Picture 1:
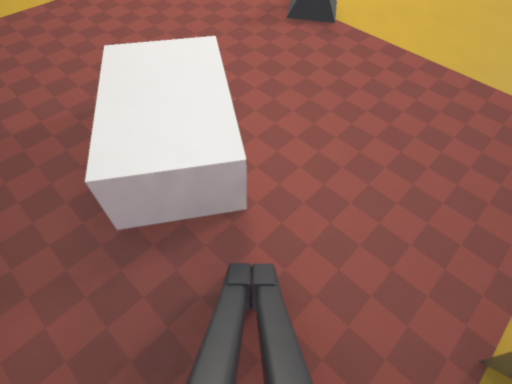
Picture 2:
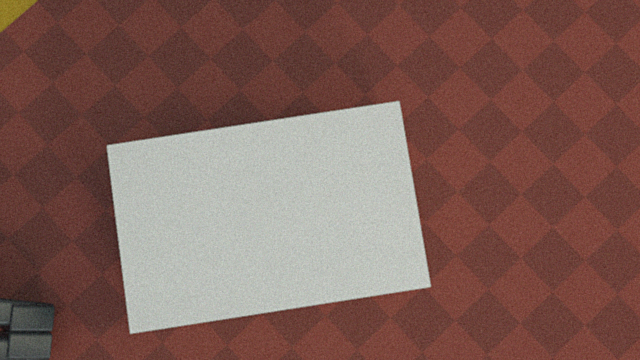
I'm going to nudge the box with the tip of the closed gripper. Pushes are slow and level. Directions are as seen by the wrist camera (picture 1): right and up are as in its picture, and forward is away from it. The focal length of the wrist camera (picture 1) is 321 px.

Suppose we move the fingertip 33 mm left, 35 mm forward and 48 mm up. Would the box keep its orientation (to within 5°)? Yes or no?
Yes

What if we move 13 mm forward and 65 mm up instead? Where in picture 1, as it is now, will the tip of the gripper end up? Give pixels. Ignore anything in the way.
[251, 145]

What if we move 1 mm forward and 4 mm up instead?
[251, 267]

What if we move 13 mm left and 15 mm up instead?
[223, 245]
